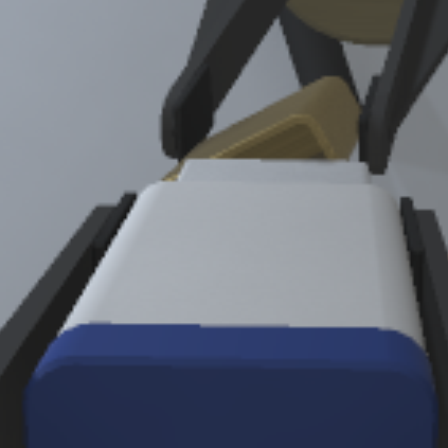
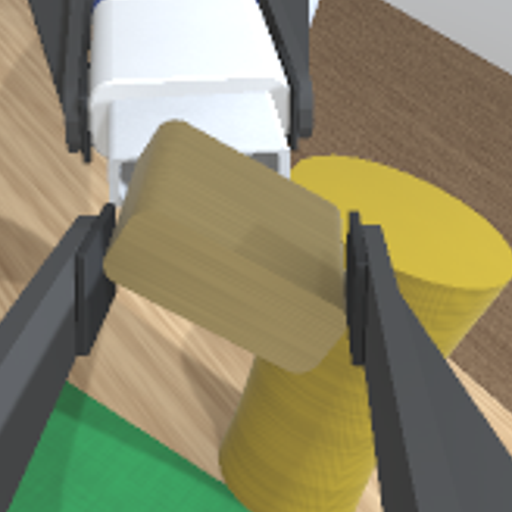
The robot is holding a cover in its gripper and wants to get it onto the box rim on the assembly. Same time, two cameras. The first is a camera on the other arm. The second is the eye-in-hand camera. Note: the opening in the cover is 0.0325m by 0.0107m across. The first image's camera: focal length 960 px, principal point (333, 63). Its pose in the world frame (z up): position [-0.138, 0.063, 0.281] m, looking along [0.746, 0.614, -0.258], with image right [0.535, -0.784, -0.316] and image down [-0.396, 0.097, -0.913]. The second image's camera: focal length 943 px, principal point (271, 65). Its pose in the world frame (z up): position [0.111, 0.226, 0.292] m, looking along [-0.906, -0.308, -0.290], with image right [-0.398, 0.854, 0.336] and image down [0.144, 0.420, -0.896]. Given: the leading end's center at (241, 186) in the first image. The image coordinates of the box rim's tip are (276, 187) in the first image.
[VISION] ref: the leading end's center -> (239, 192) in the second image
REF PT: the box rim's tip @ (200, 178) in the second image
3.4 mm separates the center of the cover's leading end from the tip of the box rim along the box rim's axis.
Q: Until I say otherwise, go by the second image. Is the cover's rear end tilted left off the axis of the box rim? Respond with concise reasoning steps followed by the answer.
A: Leading end at (239, 192)
20 mm back along its center line: (230, 261)
If it were straight, that would be at (254, 263)
The difference has a component of 23.4 px left
At about 6.61 px/mm, that's 23.4 / 6.61 = 3.5 mm
Its rear end leans asin(3.5 / 20) = 10° that way, so its leading end points right
Answer: Yes

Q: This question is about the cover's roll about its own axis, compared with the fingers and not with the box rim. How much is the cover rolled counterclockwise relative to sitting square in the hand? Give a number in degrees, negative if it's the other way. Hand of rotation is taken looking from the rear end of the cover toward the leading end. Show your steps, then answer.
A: Across its leading end, its midline runs from (148, 142) to (326, 239)
Square in the fingers, that would run from (135, 188) to (343, 195)
So it's rolled about 31° clockwise
Answer: -31

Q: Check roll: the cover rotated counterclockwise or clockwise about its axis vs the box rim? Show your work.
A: Across its leading end, its midline runs from (148, 142) to (326, 239)
Matched to the box rim, that would run from (135, 188) to (343, 195)
So it's rolled about 31° clockwise
Answer: Clockwise

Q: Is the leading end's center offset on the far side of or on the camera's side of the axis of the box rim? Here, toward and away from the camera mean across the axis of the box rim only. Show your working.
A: The second image: leading end at (239, 192), box rim at (200, 178)
The first image: leading end at (241, 186), box rim at (276, 187)
Let g be the gap along the axis, d the offset away from the second image's camera, and s the offset to the right in the second image
s ≈ 6.0 mm
In the second image it looks 3.4 mm out along the axis: 0.53 g + 0.85 d - 0.03 s = 3.4
In the first image it looks -0.9 mm out along the axis: 0.33 g - 0.94 d - 0.01 s = -0.9
Solving: g = 3.4 mm, d = 2.1 mm
Answer: Far side

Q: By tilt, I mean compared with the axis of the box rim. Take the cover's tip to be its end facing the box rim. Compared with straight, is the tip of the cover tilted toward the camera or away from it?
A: The tip is tilted 3° away from the camera.

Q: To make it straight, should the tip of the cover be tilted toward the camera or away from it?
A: The tip should be tilted 3° toward the camera.
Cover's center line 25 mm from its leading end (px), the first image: (276, 143)
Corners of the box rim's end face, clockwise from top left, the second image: (107, 159), (291, 148), (289, 195), (110, 208)
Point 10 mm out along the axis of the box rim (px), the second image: (205, 210)
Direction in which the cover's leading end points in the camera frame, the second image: [0.03, -0.40, 0.92]
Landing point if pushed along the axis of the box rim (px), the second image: (236, 181)
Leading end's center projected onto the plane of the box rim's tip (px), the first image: (239, 192)
